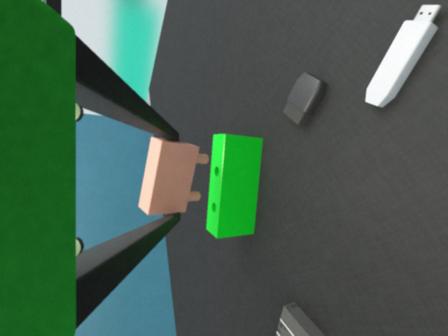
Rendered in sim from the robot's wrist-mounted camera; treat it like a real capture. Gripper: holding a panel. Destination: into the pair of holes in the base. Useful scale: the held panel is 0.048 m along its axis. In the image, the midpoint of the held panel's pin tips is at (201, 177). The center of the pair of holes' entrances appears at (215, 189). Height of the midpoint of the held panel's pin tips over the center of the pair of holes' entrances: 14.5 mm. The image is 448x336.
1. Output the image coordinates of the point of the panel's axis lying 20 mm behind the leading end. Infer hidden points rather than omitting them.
(182, 177)

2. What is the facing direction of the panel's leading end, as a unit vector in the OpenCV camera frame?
[0.71, 0.07, 0.70]

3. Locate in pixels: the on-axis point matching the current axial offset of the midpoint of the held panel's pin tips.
(200, 189)

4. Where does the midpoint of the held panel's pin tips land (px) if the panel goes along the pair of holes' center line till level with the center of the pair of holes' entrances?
(217, 178)

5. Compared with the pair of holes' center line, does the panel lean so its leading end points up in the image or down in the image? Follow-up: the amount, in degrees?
1.1° down

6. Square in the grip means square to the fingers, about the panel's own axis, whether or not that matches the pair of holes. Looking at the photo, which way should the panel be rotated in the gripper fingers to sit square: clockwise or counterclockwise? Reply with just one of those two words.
counterclockwise

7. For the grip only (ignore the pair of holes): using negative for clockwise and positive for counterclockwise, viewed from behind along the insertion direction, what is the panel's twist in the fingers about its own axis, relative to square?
-16.9°

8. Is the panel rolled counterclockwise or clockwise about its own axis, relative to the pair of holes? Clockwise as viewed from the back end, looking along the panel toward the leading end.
clockwise

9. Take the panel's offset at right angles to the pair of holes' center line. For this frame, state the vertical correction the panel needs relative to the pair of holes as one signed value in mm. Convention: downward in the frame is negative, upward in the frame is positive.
-10.2 mm

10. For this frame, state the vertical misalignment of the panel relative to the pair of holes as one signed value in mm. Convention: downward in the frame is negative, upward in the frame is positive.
+10.2 mm

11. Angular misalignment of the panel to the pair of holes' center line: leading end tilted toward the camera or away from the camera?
away
